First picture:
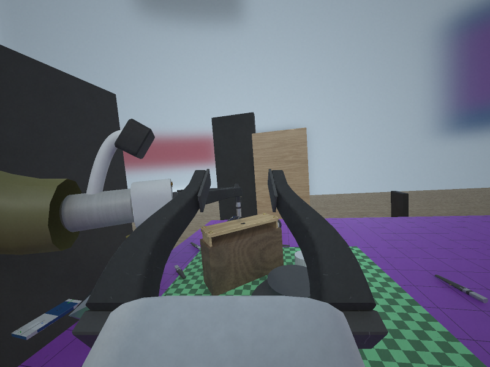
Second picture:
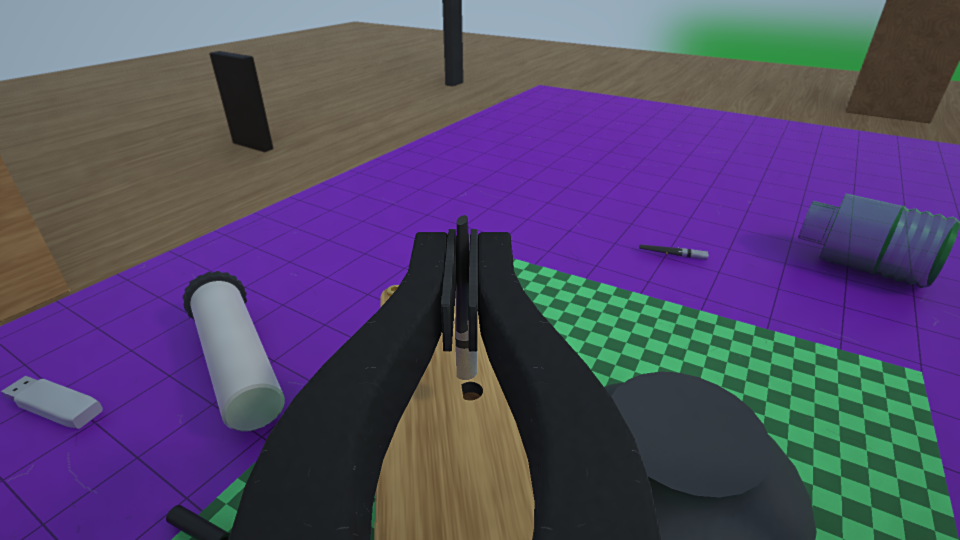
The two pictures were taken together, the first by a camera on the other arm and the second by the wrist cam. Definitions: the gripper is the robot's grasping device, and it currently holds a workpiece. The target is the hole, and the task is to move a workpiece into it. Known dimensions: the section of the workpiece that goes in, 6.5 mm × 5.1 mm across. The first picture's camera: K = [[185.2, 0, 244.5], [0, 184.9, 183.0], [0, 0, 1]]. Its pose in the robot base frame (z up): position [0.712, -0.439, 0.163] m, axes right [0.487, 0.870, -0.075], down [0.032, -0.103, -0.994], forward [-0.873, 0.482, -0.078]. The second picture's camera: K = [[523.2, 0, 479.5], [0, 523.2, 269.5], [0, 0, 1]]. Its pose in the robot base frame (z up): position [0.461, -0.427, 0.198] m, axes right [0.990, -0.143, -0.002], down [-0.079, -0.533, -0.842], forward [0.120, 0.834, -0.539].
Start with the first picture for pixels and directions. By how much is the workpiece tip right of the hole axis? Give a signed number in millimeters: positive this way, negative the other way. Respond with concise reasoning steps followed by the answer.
Tip at (239,216), hole at (242,223)
Gap along the axis ≈ 11.7 mm
Pushed straight in, it lands at (239,223)
Its miss has a component of 3.1 px left
Scale that way ≈ 0.68 px/mm
Offset = 3.1 / 0.68 = 4.6 mm
Answer: -4.6
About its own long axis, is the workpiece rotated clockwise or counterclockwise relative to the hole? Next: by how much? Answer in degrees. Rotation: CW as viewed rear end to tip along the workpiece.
21° clockwise
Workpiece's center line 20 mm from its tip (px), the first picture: (238,202)
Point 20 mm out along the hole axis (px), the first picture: (241,210)
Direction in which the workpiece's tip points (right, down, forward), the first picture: [0.07, 0.99, 0.08]
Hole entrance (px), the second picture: (470,390)
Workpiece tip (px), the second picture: (465,372)
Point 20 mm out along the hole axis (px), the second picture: (469,339)
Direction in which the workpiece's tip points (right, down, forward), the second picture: [0.00, 0.84, 0.54]
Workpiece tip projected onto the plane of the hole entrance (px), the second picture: (466,401)
